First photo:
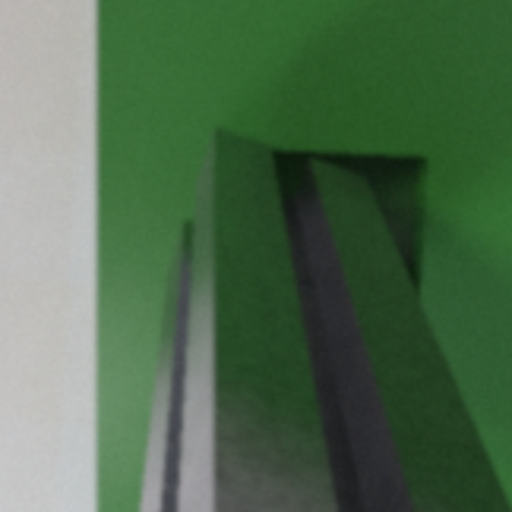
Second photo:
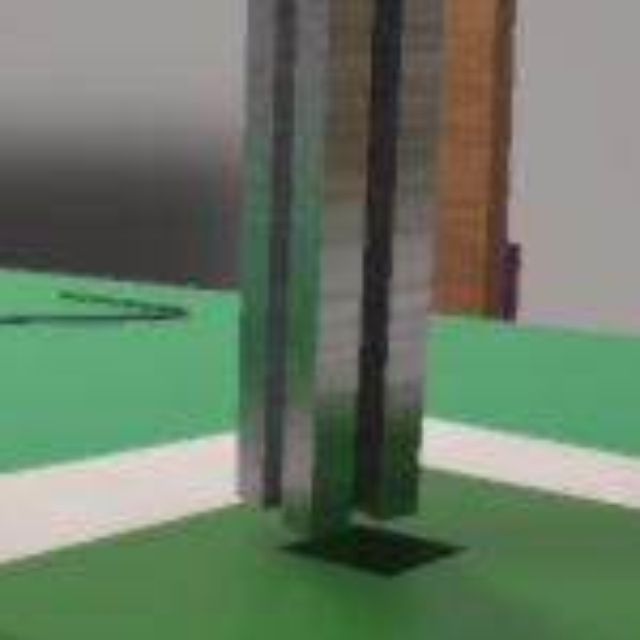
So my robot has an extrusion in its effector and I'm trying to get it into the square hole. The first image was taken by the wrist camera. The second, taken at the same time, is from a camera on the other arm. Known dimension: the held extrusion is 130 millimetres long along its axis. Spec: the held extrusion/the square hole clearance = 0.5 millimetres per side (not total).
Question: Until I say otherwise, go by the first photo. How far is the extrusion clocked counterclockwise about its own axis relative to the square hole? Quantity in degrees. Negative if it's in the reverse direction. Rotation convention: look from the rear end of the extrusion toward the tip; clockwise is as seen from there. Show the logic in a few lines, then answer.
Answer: Across its tip, its midline runs from [190, 200] to [338, 248]
Matched to the square hole, that would run from [186, 222] to [342, 226]
So it's rolled about 17° clockwise
Final answer: -17

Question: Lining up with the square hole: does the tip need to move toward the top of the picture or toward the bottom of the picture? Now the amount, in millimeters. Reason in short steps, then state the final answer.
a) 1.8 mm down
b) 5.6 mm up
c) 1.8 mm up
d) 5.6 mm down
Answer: Tip at [265, 224], square hole at [344, 233]
Gap along the axis ≈ 4.8 mm
Pushed straight in, it lands at [266, 219]
Its miss has a component of 13.4 px toward the top of the picture
Scale that way ≈ 7.55 px/mm
Offset = 13.4 / 7.55 = 1.8 mm
Final answer: a

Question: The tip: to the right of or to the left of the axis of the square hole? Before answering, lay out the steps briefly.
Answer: Tip at [265, 224], square hole at [344, 233]
Gap along the axis ≈ 4.8 mm
Pushed straight in, it lands at [266, 219]
Its miss has a component of 77.5 px left
Scale that way ≈ 7.59 px/mm
Offset = 77.5 / 7.59 = 10.2 mm
Final answer: Left

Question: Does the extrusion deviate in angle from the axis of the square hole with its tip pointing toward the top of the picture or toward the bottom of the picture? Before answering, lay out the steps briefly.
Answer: Tip at [265, 224]
50 mm back along its center line: [280, 345]
If it were straight, that would be at [240, 292]
The difference has a component of 53.2 px toward the bottom of the picture
At about 10.08 px/mm, that's 53.2 / 10.08 = 5.3 mm
Its rear end leans asin(5.3 / 50) = 6° that way, so its tip points toward the top of the picture
Final answer: Up

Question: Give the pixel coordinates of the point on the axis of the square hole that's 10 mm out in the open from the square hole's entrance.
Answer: [344, 244]

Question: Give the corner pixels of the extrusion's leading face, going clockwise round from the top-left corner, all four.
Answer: [214, 125], [364, 175], [313, 317], [167, 272]

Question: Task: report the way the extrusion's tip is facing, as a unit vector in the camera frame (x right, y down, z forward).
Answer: [-0.08, -0.37, 0.93]

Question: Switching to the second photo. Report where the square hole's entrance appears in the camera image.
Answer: [373, 549]

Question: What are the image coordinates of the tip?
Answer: [325, 504]

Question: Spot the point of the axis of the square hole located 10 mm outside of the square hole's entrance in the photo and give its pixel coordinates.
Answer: [376, 484]

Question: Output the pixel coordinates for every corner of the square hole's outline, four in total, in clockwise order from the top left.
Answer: [274, 548], [358, 523], [469, 548], [389, 578]

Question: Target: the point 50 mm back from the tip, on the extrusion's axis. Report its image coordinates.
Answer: [338, 181]

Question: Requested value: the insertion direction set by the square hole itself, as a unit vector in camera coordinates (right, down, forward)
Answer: [-0.03, 0.99, 0.16]

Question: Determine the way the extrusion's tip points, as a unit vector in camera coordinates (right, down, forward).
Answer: [-0.02, 0.96, 0.28]

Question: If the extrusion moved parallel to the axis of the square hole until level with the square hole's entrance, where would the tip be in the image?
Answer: [324, 534]

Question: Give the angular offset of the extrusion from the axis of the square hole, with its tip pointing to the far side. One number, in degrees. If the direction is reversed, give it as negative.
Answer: 7

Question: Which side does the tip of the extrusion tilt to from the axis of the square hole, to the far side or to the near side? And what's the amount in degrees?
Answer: Far side, 7°
